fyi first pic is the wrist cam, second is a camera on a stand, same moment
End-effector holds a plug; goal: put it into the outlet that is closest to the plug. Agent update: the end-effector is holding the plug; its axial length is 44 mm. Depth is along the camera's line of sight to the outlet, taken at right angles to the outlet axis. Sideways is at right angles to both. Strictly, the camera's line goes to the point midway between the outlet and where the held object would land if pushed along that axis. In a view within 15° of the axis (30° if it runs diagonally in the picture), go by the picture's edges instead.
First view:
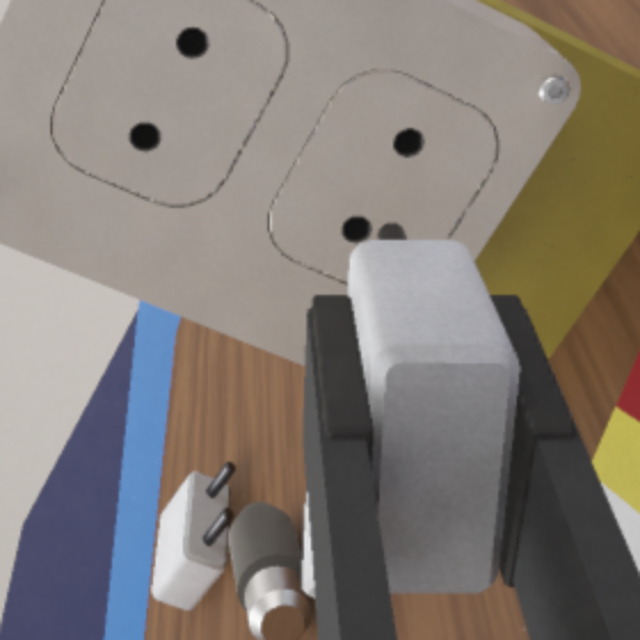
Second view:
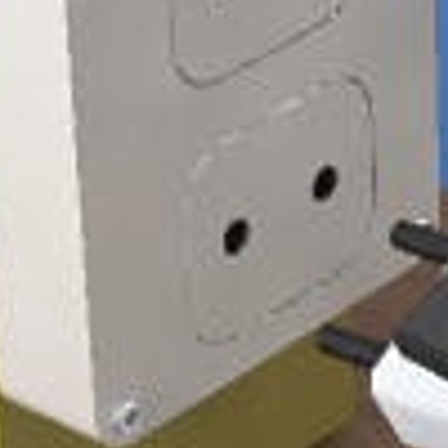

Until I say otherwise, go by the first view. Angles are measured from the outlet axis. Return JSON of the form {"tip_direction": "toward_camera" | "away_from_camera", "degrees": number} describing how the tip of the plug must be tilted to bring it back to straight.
{"tip_direction": "toward_camera", "degrees": 3}
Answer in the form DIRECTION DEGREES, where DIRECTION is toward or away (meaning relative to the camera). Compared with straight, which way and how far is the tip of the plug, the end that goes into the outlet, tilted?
away 3
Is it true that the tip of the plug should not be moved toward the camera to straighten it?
No
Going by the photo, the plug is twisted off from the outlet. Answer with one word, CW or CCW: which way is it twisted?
CCW
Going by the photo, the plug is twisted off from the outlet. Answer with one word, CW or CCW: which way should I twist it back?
CW
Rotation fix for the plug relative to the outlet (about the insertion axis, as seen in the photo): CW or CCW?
CW
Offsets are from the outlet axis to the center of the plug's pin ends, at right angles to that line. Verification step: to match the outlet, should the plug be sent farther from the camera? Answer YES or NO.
NO
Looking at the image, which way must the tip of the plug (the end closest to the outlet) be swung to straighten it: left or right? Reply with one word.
left
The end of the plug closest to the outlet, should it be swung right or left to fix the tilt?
It should be swung left.
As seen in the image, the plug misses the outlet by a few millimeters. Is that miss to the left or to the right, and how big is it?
To the left, 5.0 mm
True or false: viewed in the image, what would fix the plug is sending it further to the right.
True
